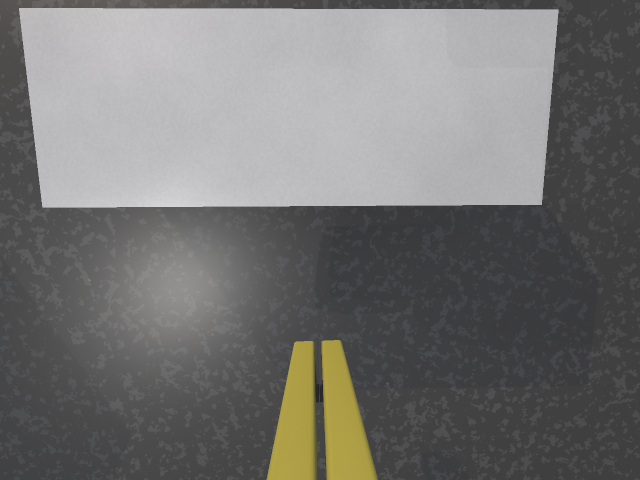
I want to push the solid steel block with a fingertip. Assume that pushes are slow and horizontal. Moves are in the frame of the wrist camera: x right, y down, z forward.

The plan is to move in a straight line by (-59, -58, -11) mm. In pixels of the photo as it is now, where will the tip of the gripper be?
(114, 157)

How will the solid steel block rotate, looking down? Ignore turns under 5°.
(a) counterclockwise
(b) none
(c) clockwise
c

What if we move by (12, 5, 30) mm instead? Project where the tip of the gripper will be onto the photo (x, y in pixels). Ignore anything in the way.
(349, 340)

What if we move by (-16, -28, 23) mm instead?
(275, 255)

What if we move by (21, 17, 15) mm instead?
(378, 385)

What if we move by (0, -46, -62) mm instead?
(316, 167)

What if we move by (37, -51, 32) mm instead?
(412, 197)

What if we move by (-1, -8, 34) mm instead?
(315, 304)
